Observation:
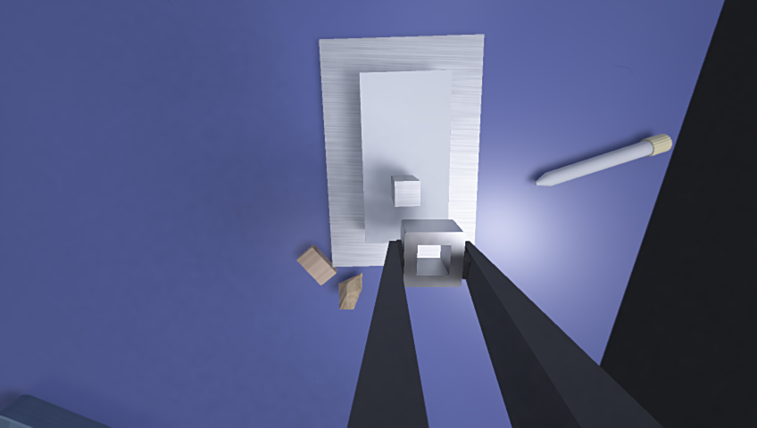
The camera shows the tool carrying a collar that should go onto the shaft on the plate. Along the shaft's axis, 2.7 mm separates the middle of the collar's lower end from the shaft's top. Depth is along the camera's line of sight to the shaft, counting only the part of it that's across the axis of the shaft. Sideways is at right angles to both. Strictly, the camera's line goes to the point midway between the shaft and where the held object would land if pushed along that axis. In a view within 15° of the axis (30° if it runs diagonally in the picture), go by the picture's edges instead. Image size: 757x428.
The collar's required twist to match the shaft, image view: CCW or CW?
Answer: CCW
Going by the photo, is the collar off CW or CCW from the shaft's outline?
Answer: It's off 2° CW.
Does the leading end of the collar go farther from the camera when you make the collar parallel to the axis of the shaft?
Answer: yes
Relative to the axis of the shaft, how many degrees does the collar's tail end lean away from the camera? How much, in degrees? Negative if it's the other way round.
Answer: 3
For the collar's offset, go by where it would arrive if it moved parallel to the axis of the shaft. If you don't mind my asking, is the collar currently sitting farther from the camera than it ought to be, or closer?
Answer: farther
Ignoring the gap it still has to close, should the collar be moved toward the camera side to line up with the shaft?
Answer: Yes
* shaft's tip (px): (407, 193)
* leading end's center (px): (426, 244)
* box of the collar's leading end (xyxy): [399, 219, 454, 268]
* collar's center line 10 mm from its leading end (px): (429, 252)
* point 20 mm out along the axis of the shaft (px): (412, 200)
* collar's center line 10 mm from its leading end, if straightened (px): (429, 250)
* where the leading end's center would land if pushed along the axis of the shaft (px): (425, 242)
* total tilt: 4°
